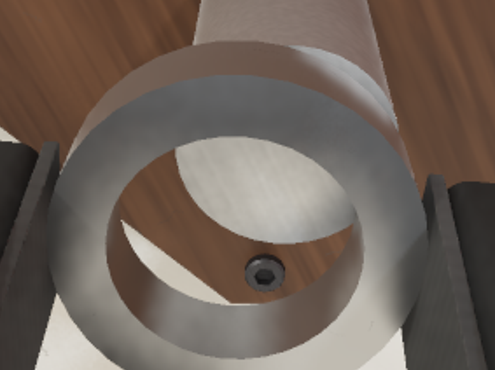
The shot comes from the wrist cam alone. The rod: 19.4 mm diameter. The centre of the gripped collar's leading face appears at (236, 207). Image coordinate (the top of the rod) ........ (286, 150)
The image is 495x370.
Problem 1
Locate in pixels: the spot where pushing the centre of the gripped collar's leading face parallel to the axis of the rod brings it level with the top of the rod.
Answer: (236, 201)
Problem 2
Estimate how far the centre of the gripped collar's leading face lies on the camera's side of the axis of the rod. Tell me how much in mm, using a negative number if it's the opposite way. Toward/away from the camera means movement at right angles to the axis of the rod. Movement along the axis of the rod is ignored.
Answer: -5.3
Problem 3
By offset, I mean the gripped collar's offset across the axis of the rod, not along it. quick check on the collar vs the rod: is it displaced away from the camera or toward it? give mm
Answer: away from the camera, 5.3 mm
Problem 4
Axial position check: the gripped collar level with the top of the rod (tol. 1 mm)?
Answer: Yes
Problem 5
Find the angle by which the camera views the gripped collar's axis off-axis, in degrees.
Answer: 28°
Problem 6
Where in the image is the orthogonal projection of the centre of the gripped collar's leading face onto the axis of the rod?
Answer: (286, 155)
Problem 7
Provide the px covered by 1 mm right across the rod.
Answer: 11.6
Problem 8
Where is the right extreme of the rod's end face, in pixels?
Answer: (398, 151)
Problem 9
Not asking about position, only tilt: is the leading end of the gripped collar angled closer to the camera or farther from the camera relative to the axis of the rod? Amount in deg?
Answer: Farther, 3°
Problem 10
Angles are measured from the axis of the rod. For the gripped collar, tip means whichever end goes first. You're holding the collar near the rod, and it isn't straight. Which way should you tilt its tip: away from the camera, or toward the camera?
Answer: toward
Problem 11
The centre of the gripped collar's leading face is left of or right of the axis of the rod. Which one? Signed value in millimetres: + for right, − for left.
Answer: -4.3
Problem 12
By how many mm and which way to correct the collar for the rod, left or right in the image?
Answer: 4.3 mm right
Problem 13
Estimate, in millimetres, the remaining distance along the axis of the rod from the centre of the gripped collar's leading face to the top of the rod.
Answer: 0.9 mm
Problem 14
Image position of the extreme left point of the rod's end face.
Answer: (175, 149)
